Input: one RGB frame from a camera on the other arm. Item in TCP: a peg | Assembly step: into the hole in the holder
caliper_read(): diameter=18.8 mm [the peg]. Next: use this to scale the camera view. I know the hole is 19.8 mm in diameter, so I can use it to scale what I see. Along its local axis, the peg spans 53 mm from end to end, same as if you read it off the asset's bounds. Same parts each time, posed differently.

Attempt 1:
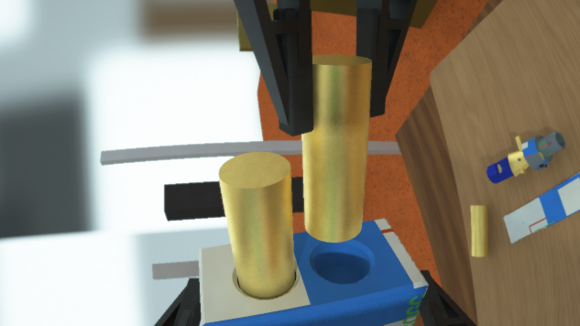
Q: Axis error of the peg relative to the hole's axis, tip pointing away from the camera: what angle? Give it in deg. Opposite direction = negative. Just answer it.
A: -3.0
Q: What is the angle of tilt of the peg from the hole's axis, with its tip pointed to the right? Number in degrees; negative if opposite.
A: 1.5
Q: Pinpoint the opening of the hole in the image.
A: (342, 259)
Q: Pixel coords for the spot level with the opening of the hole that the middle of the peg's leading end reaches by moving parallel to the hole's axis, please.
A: (331, 249)

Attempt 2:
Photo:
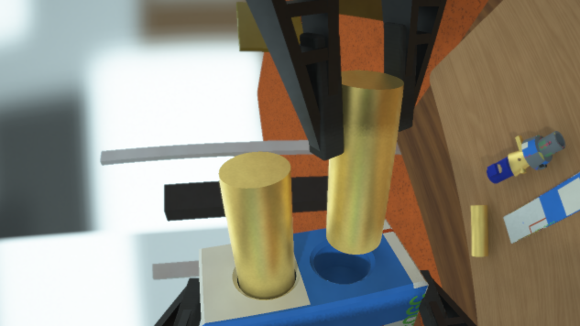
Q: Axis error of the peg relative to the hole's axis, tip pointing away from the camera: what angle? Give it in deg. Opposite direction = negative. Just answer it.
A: 0.0
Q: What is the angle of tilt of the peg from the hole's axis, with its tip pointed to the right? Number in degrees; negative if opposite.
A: 0.0
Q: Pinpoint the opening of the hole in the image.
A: (342, 259)
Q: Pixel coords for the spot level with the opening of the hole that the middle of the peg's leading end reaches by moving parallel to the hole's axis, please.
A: (352, 250)

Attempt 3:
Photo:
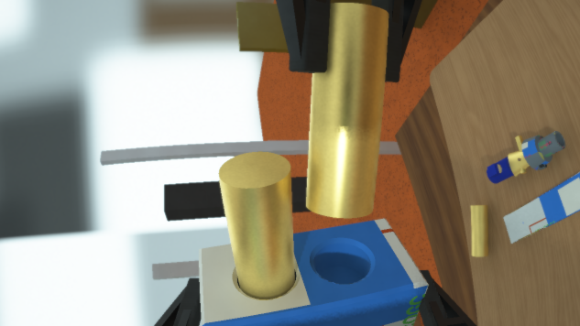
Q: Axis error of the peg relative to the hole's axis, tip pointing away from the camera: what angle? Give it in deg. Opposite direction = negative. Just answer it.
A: -18.0
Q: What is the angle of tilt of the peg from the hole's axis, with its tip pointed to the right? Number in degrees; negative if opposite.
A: -0.6
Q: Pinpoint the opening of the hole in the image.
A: (342, 259)
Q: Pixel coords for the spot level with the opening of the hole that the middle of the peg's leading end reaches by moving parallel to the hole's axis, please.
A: (334, 271)

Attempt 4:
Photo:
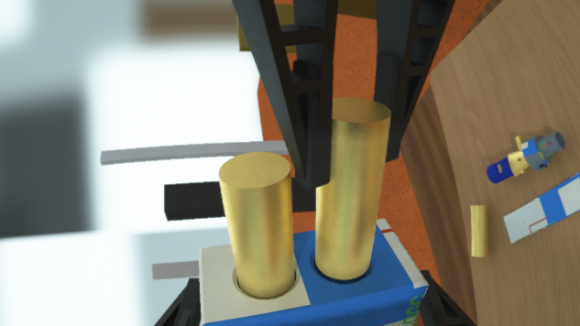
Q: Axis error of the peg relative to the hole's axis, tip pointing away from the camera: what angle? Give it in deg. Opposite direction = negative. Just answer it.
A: 0.0
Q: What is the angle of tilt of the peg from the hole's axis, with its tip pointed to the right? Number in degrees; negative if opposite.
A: 0.0
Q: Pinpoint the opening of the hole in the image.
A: (342, 259)
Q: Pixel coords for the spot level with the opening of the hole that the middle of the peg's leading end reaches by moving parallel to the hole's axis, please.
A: (342, 259)

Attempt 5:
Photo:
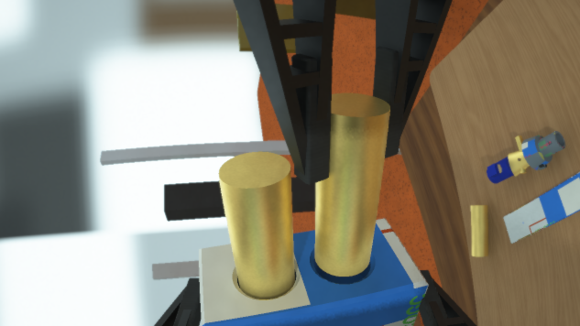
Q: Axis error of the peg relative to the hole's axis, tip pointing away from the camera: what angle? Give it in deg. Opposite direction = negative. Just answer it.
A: -0.4
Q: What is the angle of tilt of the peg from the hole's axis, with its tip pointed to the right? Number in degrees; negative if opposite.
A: 0.1
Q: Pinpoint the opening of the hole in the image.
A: (342, 259)
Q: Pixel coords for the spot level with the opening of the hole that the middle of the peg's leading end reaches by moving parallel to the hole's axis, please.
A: (342, 259)

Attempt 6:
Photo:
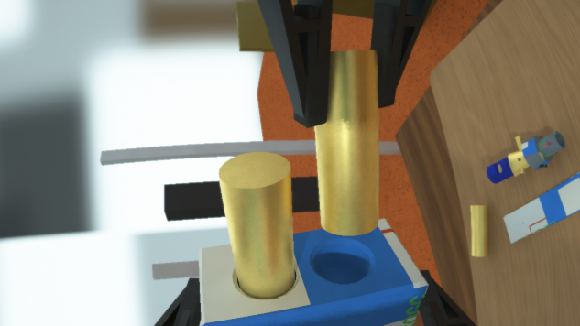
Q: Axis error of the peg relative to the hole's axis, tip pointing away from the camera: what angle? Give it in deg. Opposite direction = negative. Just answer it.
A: -11.9
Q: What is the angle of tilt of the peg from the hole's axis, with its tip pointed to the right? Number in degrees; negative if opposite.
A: 5.8
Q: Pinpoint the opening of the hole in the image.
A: (342, 259)
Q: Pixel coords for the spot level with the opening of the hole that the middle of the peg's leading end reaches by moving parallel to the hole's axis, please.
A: (346, 252)

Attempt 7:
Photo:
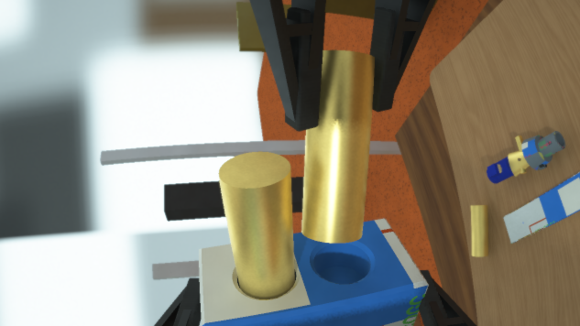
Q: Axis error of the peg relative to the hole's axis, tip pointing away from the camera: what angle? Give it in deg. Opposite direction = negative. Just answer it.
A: -21.9
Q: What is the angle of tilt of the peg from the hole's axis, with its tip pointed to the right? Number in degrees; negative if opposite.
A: -0.2
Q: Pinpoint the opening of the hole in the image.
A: (342, 259)
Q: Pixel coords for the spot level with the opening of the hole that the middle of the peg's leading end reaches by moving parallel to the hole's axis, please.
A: (330, 264)

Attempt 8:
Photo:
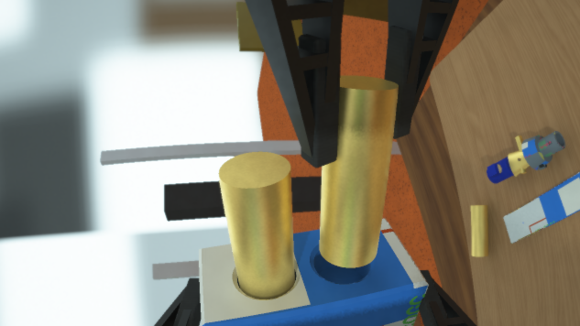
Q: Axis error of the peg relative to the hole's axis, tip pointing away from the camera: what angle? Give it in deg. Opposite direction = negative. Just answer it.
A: -4.7
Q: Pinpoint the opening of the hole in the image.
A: (342, 259)
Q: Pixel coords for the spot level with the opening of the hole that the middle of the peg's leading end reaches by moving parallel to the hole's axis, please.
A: (346, 263)
